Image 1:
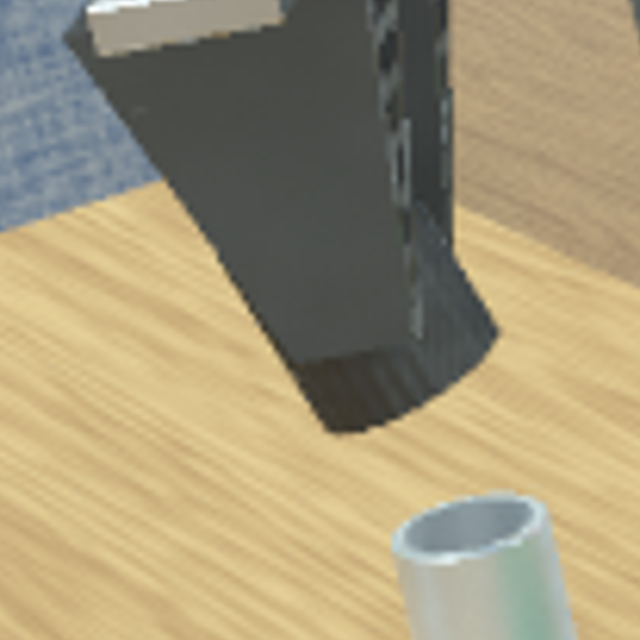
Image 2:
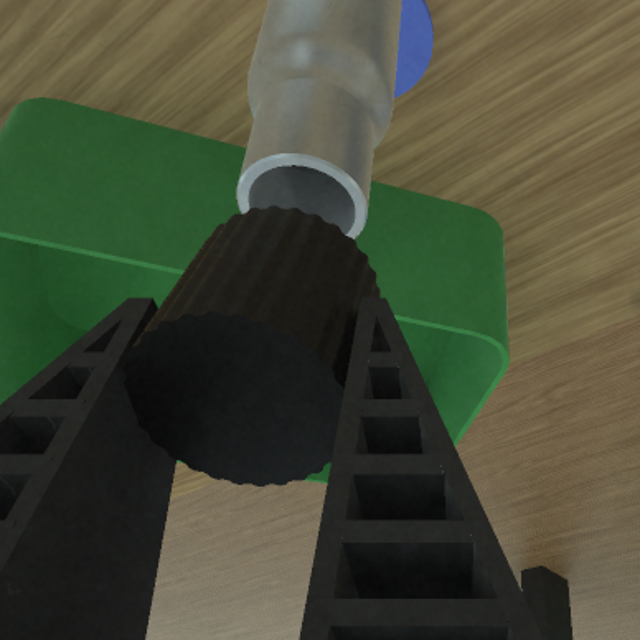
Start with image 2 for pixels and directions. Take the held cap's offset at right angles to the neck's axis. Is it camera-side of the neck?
Yes.
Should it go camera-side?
No.
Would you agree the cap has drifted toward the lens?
Yes
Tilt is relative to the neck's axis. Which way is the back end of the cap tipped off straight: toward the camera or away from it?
The back end is tipped toward the camera.
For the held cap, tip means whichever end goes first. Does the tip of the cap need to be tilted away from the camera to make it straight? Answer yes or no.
no
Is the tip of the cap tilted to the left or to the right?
The tip is tilted to the right.
